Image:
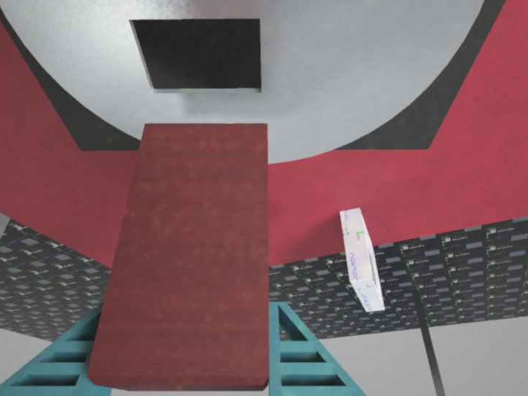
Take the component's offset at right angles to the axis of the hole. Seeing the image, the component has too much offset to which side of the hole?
The right
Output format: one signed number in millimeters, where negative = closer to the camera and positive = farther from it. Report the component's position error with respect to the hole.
15.8
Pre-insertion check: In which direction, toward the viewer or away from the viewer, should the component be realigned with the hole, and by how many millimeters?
Toward the viewer, 15.8 mm
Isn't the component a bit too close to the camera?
No
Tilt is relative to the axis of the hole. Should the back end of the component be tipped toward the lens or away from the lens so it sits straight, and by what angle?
Toward the lens, 4°
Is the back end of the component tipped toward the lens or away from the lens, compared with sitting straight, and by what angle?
Away from the lens, 4°
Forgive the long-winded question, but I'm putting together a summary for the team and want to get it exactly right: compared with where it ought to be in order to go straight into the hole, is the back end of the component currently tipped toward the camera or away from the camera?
Away
